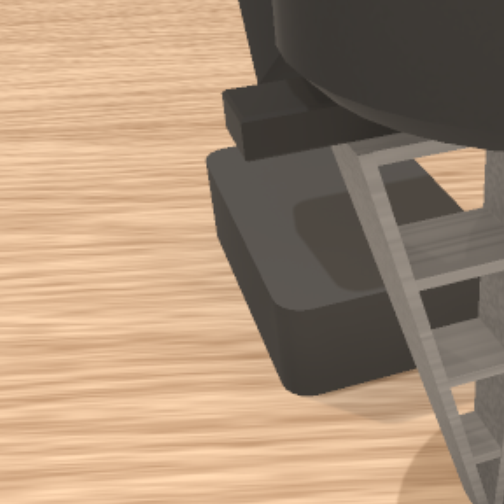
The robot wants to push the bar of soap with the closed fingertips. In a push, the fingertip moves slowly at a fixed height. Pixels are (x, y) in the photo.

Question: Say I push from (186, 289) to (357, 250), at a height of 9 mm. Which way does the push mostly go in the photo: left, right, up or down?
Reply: right

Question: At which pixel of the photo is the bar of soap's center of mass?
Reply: (339, 240)

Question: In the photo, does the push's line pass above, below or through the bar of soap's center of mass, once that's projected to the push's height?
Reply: Through it

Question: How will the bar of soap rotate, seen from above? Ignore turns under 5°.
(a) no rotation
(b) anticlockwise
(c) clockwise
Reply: a
